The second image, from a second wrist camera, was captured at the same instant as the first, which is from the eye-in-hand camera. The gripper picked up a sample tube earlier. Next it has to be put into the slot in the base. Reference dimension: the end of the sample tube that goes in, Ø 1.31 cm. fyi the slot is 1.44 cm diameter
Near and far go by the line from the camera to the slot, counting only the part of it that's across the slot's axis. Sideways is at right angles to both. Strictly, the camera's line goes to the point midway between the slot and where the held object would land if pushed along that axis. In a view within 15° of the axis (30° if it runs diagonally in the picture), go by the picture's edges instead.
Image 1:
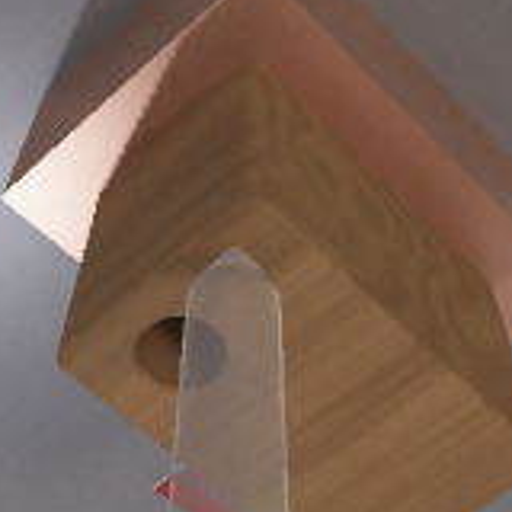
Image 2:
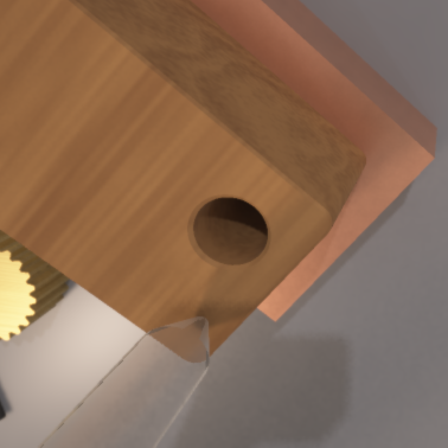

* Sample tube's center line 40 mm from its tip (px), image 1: (230, 444)
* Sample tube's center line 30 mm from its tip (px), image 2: (114, 429)
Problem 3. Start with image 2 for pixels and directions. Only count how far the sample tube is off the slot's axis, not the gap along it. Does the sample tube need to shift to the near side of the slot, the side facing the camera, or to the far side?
near
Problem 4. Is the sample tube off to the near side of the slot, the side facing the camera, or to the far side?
far
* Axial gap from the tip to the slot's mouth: 0.2 mm
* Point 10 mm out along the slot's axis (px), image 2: (208, 254)
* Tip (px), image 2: (200, 323)
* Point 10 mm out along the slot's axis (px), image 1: (176, 398)
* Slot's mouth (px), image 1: (181, 356)
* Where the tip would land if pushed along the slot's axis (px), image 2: (200, 322)
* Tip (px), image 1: (234, 255)
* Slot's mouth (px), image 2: (229, 233)
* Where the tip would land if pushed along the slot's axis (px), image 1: (234, 255)
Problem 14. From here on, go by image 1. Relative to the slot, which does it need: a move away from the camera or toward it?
away
